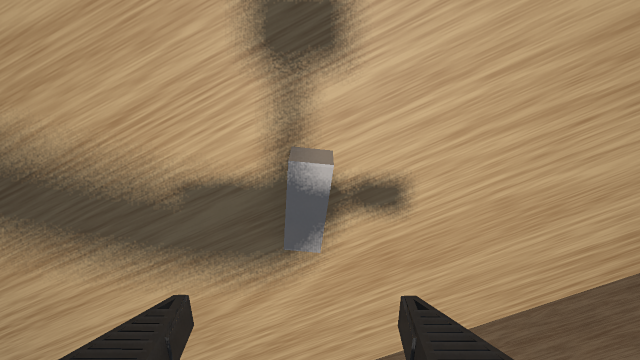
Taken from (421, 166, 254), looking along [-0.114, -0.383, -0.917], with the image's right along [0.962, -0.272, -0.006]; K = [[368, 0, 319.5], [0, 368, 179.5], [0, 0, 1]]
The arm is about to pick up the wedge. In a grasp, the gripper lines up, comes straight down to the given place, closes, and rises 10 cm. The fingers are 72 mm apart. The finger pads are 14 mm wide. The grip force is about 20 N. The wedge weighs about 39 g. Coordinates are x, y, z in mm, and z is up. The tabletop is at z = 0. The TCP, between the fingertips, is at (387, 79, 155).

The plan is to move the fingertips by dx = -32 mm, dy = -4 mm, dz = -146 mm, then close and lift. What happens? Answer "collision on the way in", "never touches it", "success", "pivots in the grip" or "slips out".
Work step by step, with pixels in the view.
Open fingertips: (219, 178) and (318, 178)
Their height above the table: 9 mm
Way in: a finger hits the wedge at (325, 179).
Answer: collision on the way in

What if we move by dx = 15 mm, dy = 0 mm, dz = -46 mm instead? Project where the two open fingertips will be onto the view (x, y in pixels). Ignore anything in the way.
(255, 230) and (412, 230)

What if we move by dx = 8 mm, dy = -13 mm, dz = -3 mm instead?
(227, 325) and (425, 326)

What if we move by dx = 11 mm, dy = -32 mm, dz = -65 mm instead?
(274, 263) and (407, 263)
